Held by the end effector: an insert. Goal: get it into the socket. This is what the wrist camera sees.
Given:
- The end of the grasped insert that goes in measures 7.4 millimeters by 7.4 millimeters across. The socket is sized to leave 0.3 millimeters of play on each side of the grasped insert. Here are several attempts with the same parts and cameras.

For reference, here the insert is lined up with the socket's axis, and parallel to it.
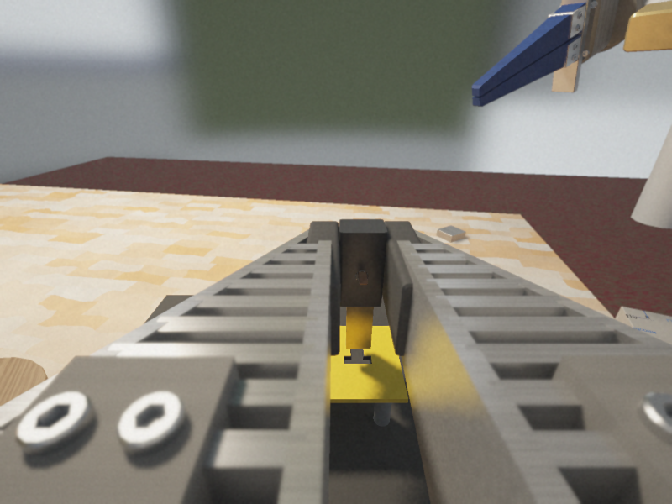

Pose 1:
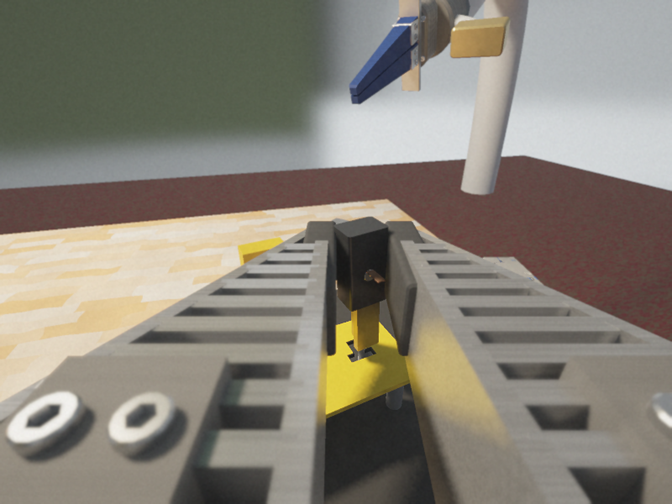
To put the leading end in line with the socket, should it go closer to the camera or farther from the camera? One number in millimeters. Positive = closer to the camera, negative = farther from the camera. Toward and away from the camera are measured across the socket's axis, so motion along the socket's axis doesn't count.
0.4
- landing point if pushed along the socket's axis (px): [361, 348]
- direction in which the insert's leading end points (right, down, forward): [0.05, 0.88, 0.48]
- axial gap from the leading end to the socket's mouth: 3.4 mm
